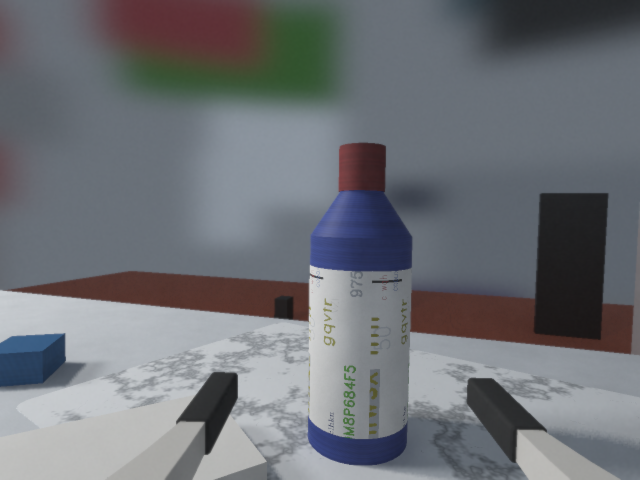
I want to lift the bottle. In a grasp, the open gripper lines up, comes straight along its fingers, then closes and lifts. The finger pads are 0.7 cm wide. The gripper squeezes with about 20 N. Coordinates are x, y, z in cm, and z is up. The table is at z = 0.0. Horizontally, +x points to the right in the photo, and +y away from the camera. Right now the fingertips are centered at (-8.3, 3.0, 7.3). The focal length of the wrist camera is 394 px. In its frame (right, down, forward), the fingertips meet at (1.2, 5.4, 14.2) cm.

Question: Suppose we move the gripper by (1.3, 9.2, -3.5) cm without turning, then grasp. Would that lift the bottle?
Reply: Yes

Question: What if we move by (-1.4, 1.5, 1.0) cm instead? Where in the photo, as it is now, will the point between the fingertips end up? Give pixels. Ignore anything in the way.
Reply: (313, 346)

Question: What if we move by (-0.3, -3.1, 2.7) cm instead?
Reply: (350, 343)

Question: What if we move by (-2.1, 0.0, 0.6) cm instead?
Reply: (293, 372)

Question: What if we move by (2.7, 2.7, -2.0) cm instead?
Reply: (408, 408)

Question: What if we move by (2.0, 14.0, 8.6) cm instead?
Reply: (366, 184)

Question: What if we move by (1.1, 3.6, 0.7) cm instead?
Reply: (369, 340)

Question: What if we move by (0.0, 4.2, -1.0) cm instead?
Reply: (344, 371)

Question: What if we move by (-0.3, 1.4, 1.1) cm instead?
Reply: (341, 346)
